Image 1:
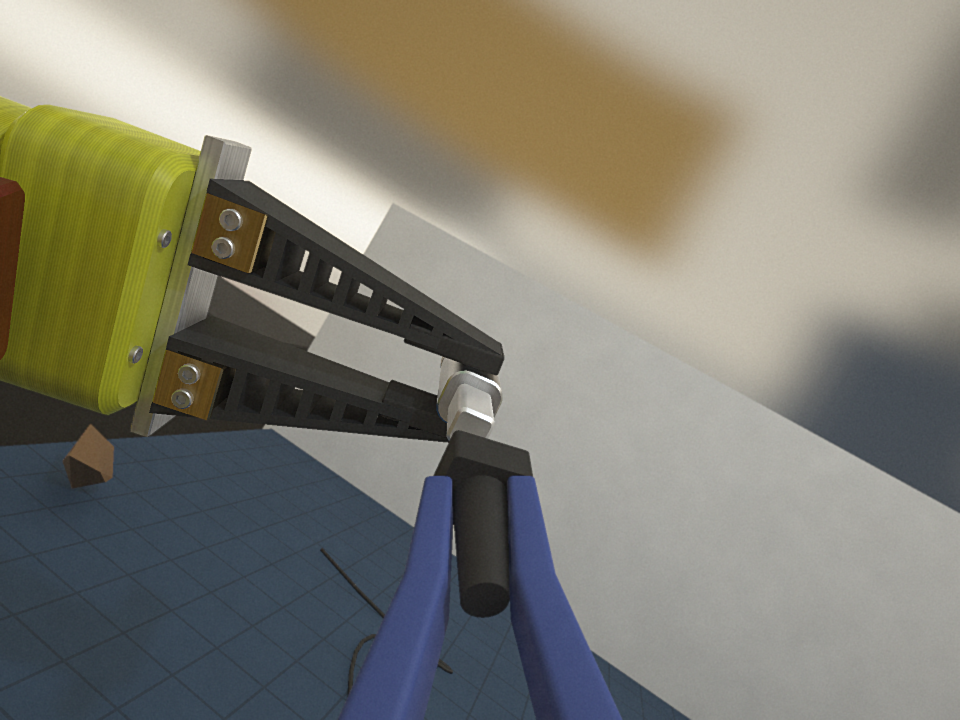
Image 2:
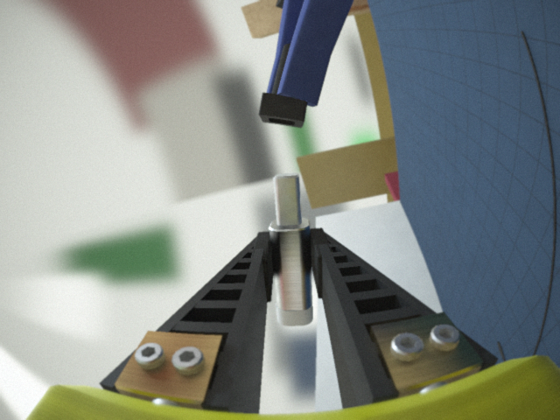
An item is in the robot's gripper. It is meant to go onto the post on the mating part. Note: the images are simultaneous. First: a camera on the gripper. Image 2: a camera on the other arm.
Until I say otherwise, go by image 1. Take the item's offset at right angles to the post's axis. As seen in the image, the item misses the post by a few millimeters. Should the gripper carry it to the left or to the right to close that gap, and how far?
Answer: To the left, 1 mm

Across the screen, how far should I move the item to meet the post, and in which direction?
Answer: 1 mm to the left

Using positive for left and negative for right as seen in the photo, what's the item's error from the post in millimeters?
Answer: -1 mm

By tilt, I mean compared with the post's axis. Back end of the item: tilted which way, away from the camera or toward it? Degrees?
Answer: Away from the camera, 14°

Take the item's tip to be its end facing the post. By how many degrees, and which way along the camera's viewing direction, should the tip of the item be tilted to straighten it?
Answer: 14° away from the camera

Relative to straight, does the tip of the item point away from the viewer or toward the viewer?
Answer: toward

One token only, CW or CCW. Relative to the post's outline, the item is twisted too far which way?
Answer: CCW

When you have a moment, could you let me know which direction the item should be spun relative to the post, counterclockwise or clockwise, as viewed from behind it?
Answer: Clockwise

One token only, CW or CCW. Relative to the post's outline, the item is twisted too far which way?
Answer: CCW

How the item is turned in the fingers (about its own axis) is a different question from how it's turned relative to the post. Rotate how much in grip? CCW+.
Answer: +22°
